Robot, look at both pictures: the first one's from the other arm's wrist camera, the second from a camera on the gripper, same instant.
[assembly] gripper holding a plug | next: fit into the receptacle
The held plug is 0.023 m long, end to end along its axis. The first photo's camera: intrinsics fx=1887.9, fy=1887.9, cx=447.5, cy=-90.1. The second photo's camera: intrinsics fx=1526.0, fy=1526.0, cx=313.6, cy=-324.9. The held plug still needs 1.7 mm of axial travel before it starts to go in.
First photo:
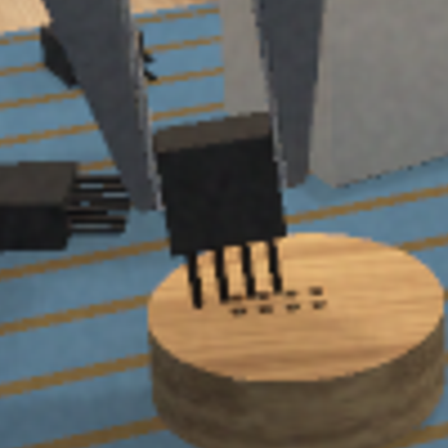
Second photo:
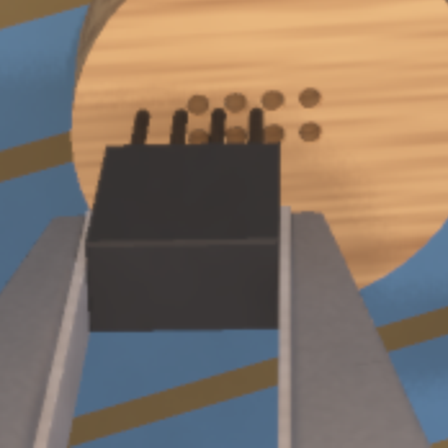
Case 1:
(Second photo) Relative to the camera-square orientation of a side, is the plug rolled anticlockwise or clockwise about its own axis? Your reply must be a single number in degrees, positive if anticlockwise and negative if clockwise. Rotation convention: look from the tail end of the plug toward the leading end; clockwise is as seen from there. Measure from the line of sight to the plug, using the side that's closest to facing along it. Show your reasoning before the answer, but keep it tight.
Across its leading end, its midline runs from [137, 133] to [262, 131]
Square to the camera, that would run from [138, 126] to [262, 138]
So it's rolled about 7° anticlockwise
Final answer: 7
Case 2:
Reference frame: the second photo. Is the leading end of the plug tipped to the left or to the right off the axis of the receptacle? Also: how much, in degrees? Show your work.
Leading end at [200, 132]
20 mm back along its center line: [186, 261]
If it were straight, that would be at [210, 259]
The difference has a component of 24.6 px to the left
At about 12.61 px/mm, that's 24.6 / 12.61 = 2.0 mm
Its tail end leans asin(2.0 / 20) = 6° that way, so its leading end points to the right
Final answer: right, 6°
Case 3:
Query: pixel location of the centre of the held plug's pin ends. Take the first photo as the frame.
[237, 292]
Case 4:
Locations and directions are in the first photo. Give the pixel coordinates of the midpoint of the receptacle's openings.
[277, 301]
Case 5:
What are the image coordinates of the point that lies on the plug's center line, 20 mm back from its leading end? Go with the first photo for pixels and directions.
[216, 155]
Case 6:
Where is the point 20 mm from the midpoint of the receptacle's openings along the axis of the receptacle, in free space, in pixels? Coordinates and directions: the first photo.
[272, 163]
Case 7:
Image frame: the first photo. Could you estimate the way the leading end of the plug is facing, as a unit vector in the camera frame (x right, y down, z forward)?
[0.10, 0.94, 0.32]
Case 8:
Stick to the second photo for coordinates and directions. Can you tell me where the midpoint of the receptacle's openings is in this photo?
[254, 120]
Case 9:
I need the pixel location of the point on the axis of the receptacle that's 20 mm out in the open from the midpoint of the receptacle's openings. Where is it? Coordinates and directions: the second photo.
[273, 243]
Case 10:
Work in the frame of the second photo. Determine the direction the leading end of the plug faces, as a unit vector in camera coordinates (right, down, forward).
[-0.02, -0.22, 0.97]
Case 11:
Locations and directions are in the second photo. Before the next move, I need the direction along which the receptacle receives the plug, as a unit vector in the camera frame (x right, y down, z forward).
[-0.11, -0.22, 0.97]
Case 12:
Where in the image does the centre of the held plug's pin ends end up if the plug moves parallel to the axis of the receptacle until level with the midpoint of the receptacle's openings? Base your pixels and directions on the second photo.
[199, 123]
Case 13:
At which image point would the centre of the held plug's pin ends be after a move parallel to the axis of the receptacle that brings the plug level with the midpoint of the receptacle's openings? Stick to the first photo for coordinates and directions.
[238, 304]
